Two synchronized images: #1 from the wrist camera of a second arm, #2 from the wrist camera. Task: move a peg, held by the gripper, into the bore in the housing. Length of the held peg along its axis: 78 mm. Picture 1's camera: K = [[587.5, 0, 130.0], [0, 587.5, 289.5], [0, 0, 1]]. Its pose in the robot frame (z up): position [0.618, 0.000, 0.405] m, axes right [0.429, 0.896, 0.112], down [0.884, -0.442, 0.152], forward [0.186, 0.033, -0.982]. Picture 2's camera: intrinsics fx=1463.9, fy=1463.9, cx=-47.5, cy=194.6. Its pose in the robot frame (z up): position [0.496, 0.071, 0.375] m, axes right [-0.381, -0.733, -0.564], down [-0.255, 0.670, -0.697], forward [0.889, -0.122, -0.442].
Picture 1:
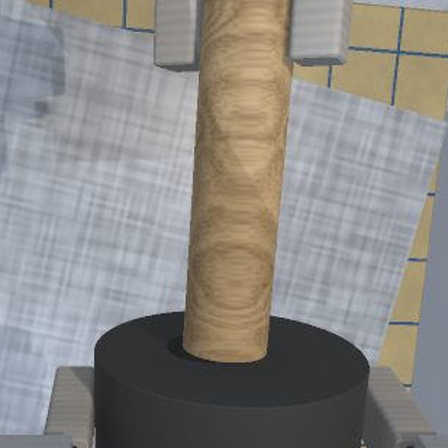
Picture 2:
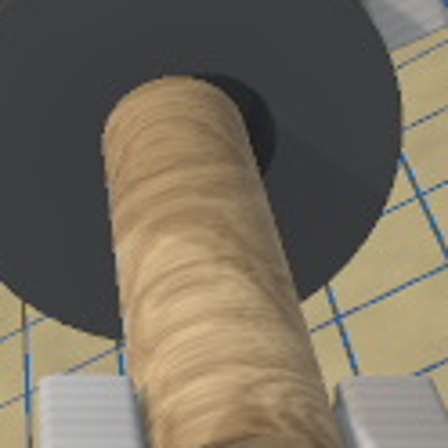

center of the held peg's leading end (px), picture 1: (224, 348)
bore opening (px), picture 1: (209, 347)
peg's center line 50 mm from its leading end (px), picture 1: (240, 129)
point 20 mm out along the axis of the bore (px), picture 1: (212, 265)
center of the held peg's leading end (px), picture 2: (174, 141)
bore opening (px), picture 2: (201, 142)
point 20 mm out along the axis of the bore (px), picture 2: (221, 207)
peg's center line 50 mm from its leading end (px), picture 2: (216, 346)
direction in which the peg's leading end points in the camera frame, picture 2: [0.04, -0.47, 0.88]
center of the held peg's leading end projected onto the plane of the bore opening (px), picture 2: (173, 140)
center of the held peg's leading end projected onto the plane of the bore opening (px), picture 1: (224, 350)

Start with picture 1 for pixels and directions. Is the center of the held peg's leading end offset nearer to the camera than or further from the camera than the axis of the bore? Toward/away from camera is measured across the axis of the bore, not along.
nearer

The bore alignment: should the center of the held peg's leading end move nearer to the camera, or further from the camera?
further

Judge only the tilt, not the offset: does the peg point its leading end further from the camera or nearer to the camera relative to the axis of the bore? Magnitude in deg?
nearer, 2°

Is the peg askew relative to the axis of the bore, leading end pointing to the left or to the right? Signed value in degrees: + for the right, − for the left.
-1

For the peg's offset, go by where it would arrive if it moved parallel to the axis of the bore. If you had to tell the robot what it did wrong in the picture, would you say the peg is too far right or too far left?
I'd say it's too far right.

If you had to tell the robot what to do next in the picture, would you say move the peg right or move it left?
I'd say move it left.
